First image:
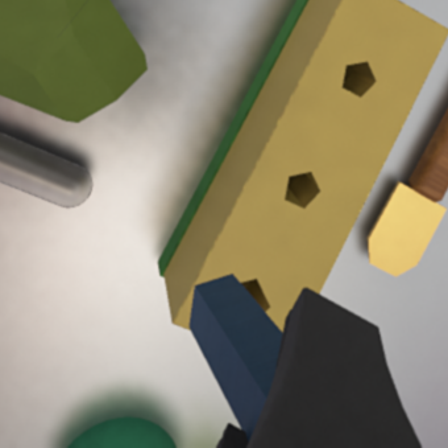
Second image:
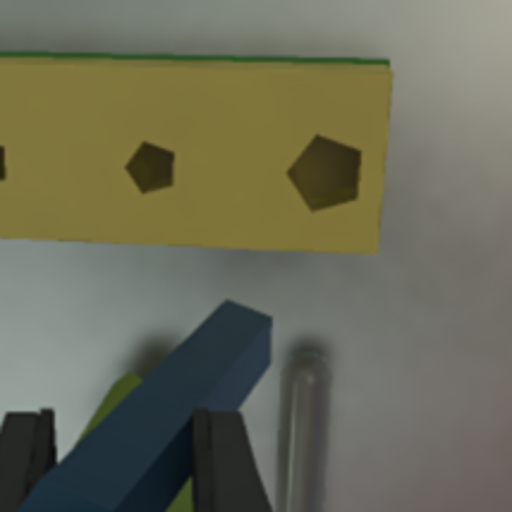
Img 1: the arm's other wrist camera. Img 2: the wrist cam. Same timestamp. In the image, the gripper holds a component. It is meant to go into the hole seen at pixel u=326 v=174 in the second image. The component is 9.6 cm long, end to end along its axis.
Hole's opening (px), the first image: [242, 305]
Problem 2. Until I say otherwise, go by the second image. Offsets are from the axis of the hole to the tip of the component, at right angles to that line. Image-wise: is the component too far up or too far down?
Too far down
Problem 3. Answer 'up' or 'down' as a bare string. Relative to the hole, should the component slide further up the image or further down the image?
up
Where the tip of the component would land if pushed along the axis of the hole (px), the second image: [254, 281]
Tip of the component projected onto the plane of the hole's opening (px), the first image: [195, 231]
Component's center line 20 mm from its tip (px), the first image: [236, 333]
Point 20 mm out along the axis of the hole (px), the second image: [326, 186]
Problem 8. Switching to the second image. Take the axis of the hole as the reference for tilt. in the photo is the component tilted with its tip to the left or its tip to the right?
right
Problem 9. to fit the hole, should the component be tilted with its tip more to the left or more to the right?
left
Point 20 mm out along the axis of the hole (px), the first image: [254, 336]
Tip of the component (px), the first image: [218, 306]
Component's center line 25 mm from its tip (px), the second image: [206, 374]
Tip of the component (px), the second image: [238, 338]
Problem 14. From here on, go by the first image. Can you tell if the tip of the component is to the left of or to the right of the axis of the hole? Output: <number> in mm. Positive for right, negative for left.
-6
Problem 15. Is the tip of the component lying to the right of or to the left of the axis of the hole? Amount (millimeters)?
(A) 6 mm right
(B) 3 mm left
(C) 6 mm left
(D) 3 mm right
C
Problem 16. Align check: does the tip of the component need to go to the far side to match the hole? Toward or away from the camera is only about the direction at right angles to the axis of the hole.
Yes
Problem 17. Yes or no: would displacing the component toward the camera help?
No
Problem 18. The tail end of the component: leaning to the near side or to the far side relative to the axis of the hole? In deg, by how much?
6 degrees to the near side
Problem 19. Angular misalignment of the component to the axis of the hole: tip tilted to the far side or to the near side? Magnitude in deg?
6 degrees to the far side
